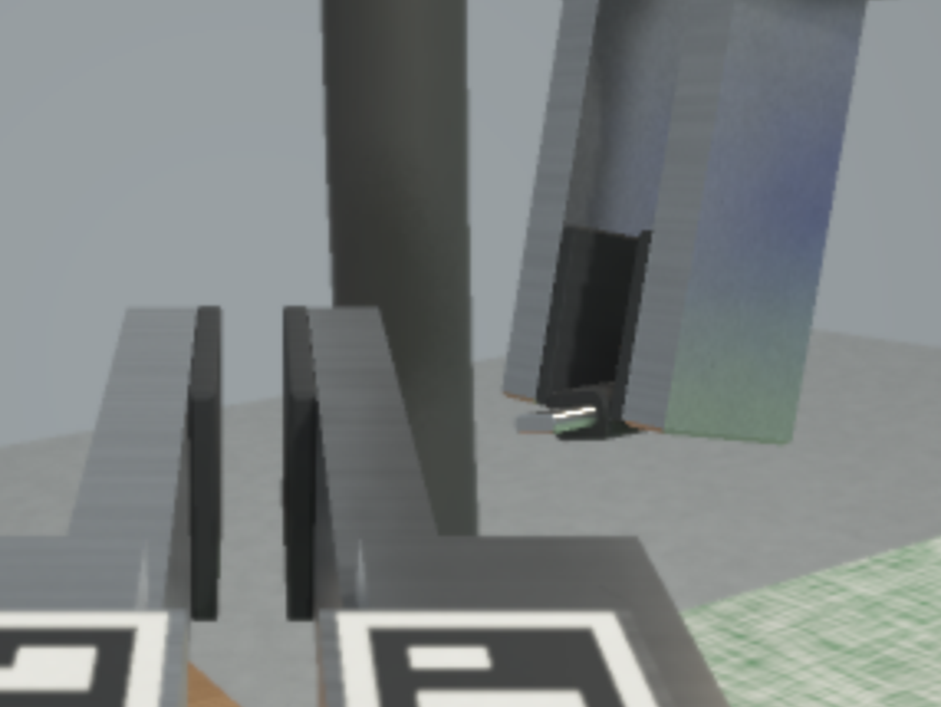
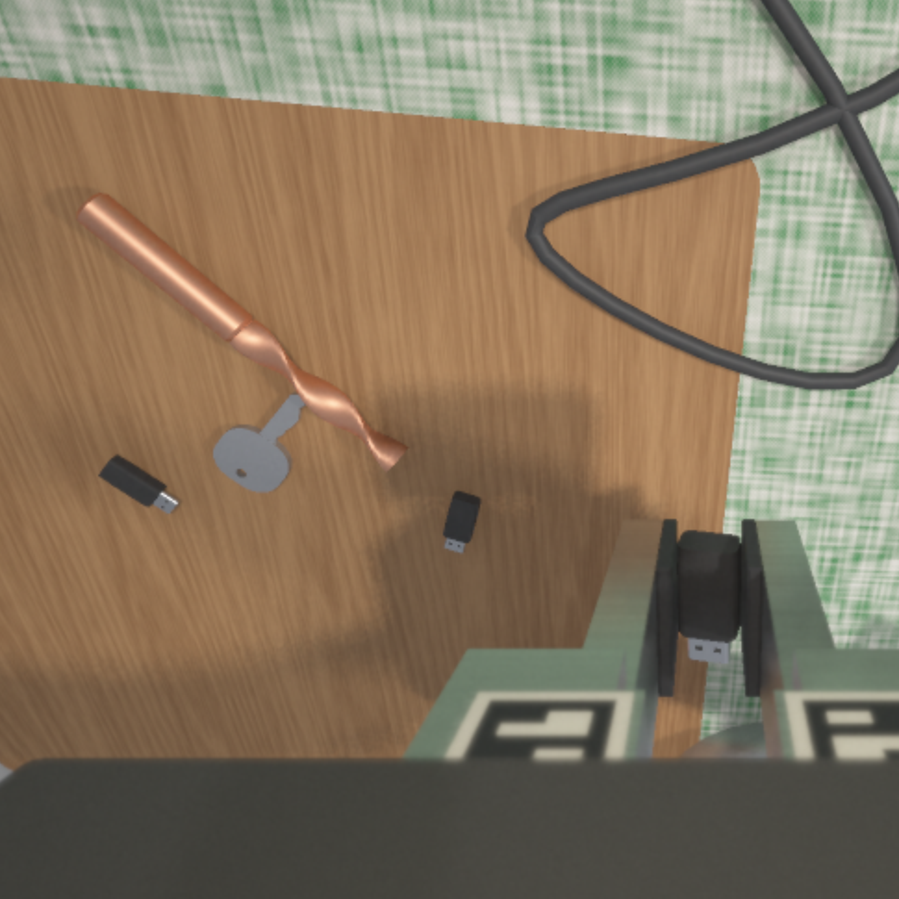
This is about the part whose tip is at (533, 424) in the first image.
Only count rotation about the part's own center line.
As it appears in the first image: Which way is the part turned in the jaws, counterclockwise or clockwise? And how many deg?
11° counterclockwise

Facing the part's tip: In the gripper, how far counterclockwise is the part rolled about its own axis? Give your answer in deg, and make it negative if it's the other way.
11

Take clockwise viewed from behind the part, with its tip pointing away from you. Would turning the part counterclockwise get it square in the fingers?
Yes

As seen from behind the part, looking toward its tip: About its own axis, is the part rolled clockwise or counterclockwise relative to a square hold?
Clockwise
